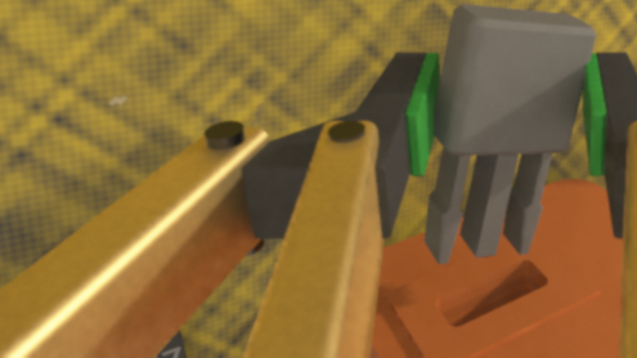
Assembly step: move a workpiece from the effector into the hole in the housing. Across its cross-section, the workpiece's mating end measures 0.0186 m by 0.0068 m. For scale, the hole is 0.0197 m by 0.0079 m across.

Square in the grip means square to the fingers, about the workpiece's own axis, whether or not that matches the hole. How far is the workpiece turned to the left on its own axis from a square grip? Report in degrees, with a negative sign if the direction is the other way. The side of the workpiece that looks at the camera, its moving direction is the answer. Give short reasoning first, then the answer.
Across its tip, its midline runs from [430, 252] to [519, 242]
Square in the fingers, that would run from [428, 237] to [525, 256]
So it's rolled about 29° to the right
=> -29
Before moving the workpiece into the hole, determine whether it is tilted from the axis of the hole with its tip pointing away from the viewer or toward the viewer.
Toward
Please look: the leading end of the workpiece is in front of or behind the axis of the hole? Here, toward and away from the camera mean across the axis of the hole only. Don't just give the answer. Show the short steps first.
Tip at [476, 247], hole at [492, 291]
Gap along the axis ≈ 10.8 mm
Pushed straight in, it lands at [479, 297]
Its miss has a component of 5.0 px toward the viewer
Scale that way ≈ 4.12 px/mm
Offset = 5.0 / 4.12 = 1.2 mm
=> In front
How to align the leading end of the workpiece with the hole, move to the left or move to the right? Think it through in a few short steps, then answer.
Tip at [476, 247], hole at [492, 291]
Gap along the axis ≈ 10.8 mm
Pushed straight in, it lands at [479, 297]
Its miss has a component of 14.1 px to the left
Scale that way ≈ 5.72 px/mm
Offset = 14.1 / 5.72 = 2.5 mm
=> Right
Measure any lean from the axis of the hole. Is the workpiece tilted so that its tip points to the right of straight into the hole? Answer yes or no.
no
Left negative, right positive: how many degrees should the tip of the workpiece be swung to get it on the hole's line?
13°
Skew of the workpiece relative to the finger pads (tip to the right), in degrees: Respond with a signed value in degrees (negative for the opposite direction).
-12
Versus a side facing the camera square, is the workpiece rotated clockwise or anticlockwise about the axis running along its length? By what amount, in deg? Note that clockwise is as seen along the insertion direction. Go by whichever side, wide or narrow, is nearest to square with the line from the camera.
Anticlockwise, 31 degrees
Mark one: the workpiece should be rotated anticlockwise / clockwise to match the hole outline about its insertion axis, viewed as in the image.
anticlockwise
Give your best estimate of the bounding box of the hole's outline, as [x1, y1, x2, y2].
[432, 257, 551, 329]
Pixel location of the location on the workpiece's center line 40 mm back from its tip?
[526, 21]
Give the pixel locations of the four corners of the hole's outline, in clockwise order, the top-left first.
[432, 300], [527, 257], [551, 282], [453, 329]
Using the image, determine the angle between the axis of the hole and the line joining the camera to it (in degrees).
47 degrees
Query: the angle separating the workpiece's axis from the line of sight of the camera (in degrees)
59 degrees
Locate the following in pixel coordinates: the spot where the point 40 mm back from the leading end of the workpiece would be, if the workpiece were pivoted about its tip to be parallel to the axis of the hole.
[467, 28]
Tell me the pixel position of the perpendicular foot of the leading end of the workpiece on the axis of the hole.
[491, 241]
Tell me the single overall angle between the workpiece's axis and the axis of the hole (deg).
15 degrees
